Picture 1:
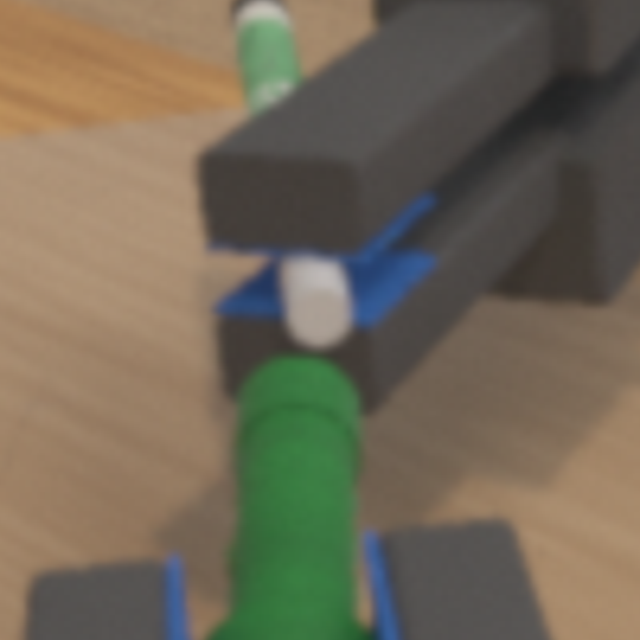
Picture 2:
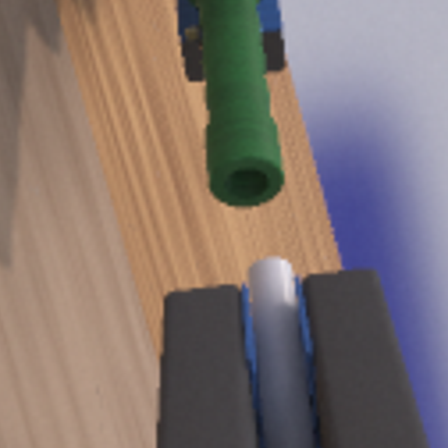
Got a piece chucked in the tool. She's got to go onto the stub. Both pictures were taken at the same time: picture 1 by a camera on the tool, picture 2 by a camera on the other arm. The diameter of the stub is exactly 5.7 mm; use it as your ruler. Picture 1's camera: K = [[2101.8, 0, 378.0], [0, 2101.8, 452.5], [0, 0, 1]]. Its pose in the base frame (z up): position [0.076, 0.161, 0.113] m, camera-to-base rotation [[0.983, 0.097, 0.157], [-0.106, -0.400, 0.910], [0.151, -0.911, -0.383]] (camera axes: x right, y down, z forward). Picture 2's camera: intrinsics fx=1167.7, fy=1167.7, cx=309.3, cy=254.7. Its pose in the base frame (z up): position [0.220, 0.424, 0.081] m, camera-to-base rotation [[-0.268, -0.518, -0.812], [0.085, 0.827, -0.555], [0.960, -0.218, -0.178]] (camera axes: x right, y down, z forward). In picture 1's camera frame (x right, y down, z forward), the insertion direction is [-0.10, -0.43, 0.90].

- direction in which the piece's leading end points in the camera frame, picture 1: [-0.03, -0.44, 0.90]

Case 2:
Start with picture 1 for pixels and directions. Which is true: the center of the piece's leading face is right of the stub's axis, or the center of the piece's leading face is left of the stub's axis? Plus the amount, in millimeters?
left, 3.4 mm
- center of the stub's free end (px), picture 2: x=269, y=270
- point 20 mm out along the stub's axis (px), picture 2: x=254, y=149
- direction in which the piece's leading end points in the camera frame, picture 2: [0.11, 0.77, -0.62]
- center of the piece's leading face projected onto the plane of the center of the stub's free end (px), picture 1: x=286, y=337
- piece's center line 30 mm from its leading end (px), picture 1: x=294, y=585
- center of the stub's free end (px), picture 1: x=319, y=316
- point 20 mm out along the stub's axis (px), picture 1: x=337, y=405
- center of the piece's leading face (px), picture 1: x=298, y=412
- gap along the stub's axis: 16.8 mm
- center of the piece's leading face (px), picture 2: x=246, y=183

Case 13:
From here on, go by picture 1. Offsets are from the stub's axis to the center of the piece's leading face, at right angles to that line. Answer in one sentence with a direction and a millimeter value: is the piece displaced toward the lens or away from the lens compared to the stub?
It is displaced 1.4 mm away from the lens.
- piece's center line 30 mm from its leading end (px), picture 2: x=231, y=39

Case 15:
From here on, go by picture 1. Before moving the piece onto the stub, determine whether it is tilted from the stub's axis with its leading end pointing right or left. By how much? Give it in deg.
right, 4°

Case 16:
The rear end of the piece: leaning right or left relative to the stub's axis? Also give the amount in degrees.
left, 4°
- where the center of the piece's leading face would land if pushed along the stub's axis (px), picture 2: x=258, y=286
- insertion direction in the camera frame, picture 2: [0.12, 0.82, -0.56]

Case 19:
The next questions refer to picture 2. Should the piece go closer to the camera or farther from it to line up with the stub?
Closer
